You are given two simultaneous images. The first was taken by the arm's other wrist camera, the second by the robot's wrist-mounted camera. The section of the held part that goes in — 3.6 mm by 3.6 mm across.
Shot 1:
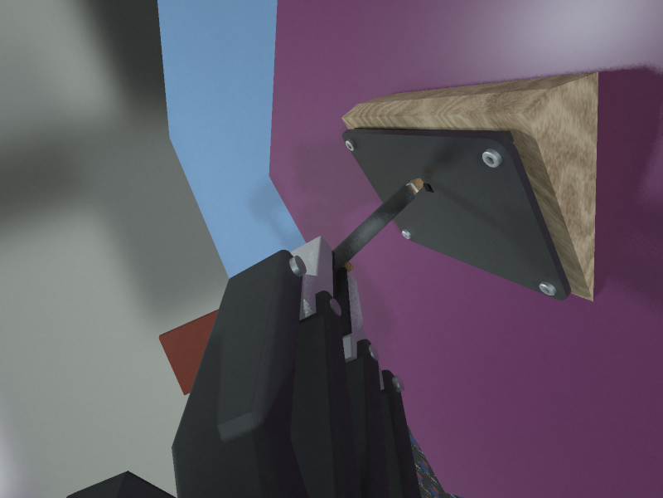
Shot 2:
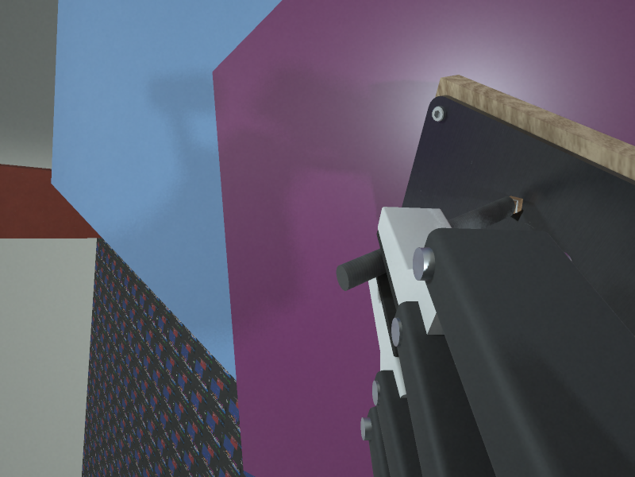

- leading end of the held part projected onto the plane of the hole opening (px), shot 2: (522, 200)
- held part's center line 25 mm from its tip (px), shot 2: (461, 226)
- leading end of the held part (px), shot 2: (519, 201)
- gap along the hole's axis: 1 mm
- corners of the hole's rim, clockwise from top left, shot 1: (422, 182), (429, 184), (434, 193), (426, 191)

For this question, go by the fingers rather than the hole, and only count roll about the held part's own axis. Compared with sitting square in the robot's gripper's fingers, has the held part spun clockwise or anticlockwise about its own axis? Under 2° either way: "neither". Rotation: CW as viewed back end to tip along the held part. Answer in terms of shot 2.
anticlockwise

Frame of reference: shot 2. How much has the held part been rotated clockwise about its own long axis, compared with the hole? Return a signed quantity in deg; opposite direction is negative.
-18
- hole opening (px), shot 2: (514, 212)
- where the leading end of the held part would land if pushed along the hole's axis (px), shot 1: (423, 177)
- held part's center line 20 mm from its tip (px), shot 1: (378, 220)
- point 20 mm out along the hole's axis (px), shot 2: (470, 232)
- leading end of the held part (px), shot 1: (420, 180)
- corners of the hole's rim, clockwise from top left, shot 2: (511, 203), (522, 210), (517, 221), (506, 214)
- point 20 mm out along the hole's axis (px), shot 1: (387, 227)
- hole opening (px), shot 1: (428, 188)

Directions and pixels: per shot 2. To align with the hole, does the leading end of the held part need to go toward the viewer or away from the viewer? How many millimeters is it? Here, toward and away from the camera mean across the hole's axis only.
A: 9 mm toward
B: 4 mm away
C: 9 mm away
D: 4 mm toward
B
